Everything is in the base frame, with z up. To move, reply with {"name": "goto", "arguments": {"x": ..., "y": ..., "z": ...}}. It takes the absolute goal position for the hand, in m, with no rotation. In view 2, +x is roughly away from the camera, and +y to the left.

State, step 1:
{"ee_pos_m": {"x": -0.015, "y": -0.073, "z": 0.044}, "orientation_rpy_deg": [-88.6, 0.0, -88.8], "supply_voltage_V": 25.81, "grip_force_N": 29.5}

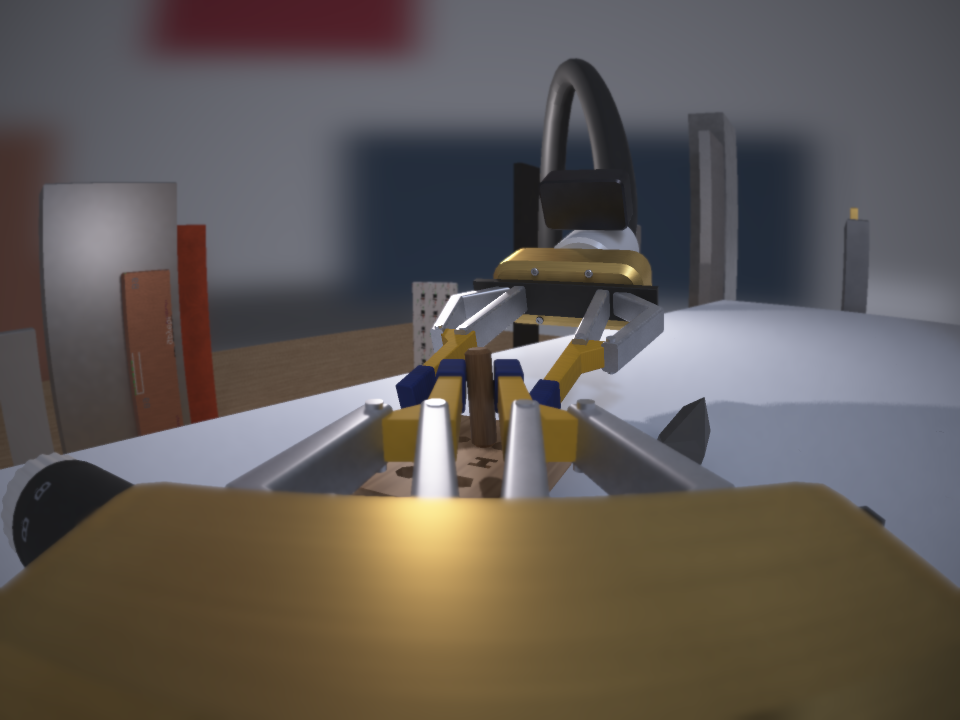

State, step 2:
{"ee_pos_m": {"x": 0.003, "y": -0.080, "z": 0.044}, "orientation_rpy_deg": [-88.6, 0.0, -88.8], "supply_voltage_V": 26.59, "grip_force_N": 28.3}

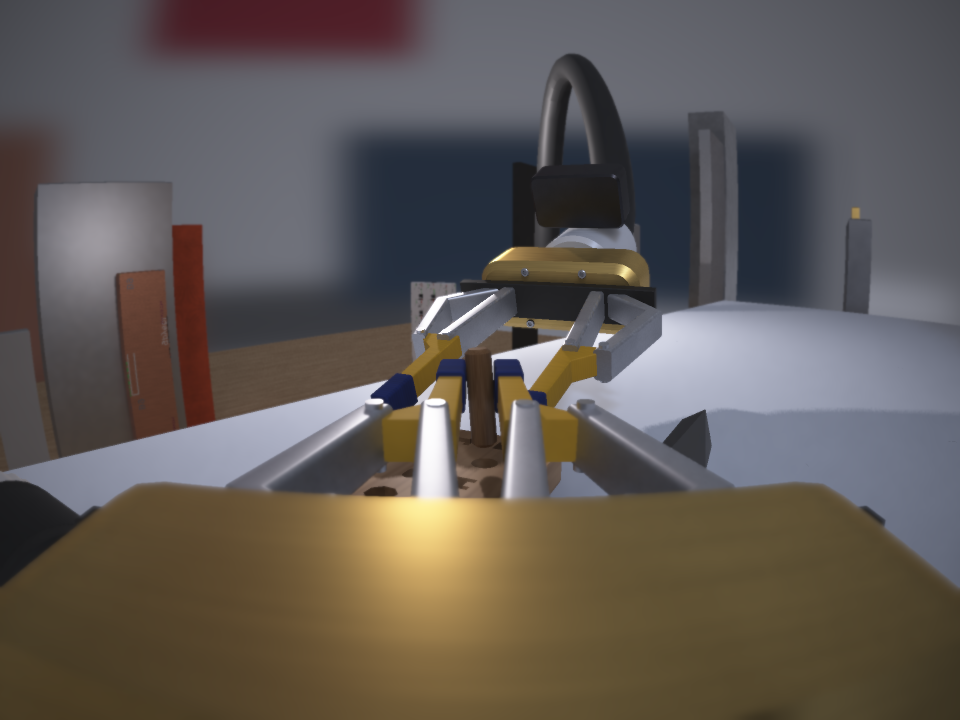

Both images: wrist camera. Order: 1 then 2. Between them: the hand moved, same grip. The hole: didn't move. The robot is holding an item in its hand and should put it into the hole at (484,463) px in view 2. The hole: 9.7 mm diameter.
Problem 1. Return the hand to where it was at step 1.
{"name": "goto", "arguments": {"x": -0.015, "y": -0.073, "z": 0.044}}
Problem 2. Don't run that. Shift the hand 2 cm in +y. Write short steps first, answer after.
Now at {"x": 0.003, "y": -0.080, "z": 0.044}
Move by {"x": 0.000, "y": 0.020, "z": 0.000}
x: 0.003 + 0.000 = 0.003
y: -0.080 + 0.020 = -0.060
z: 0.044 + 0.000 = 0.044
Final answer: {"name": "goto", "arguments": {"x": 0.003, "y": -0.060, "z": 0.044}}
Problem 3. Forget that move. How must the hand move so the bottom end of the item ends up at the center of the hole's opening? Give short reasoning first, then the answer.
Now at {"x": 0.003, "y": -0.080, "z": 0.044}
Move by {"x": 0.000, "y": 0.000, "z": -0.007}
x: 0.003 + 0.000 = 0.003
y: -0.080 + 0.000 = -0.080
z: 0.044 - 0.007 = 0.037
Final answer: {"name": "goto", "arguments": {"x": 0.003, "y": -0.080, "z": 0.037}}
